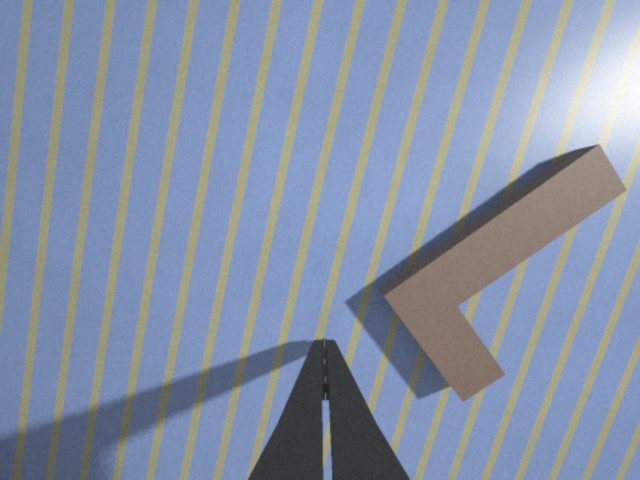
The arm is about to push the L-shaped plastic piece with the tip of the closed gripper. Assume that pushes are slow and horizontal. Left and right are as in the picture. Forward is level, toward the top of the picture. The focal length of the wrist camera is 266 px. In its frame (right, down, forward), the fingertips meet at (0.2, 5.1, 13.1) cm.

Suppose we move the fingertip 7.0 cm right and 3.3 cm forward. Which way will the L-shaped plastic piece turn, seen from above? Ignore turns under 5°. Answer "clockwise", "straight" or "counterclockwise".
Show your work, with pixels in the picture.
The push goes from (324, 344) to (471, 279).
In the picture, it goes mostly right.
The center of mass is at (482, 272).
The push's line passes through the center of mass.
Pushing right, through the center of mass, slides it with almost no turn.
Answer: straight

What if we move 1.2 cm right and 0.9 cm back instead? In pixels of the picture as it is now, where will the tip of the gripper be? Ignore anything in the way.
(349, 361)
